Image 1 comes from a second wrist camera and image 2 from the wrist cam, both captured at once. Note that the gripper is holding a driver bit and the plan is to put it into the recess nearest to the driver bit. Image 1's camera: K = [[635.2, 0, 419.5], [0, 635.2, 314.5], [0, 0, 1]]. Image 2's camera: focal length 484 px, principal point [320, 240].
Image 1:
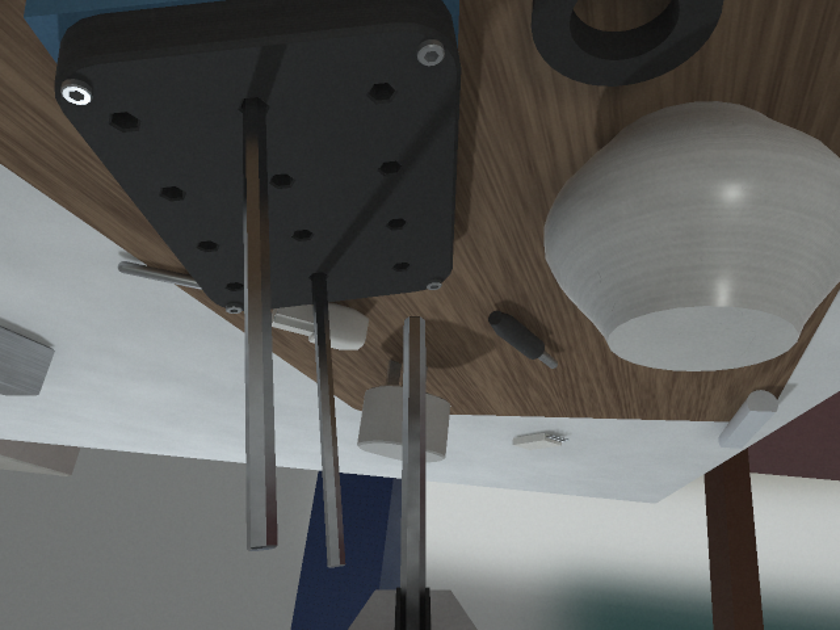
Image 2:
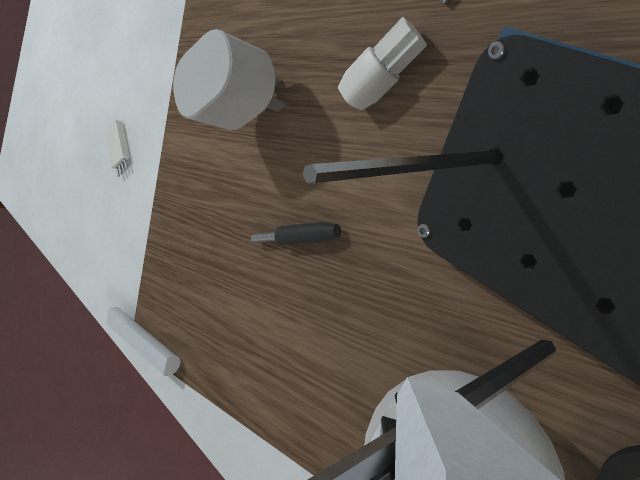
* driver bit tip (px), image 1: [414, 319]
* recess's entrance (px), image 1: [390, 169]
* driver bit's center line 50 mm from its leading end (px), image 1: [412, 609]
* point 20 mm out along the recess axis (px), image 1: [400, 252]
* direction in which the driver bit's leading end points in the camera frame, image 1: [0.00, -0.92, 0.40]
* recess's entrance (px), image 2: [604, 306]
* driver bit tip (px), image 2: [546, 348]
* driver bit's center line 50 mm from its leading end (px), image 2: [425, 427]
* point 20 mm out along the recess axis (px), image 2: [577, 328]
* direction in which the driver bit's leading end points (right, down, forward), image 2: [0.68, -0.06, 0.73]
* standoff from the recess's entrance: 34.2 mm
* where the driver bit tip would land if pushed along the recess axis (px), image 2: [598, 307]
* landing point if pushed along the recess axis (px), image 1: [396, 171]

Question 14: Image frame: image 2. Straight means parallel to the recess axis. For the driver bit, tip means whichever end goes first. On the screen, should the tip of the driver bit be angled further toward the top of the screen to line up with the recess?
Yes

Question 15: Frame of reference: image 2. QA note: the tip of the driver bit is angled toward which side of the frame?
Left
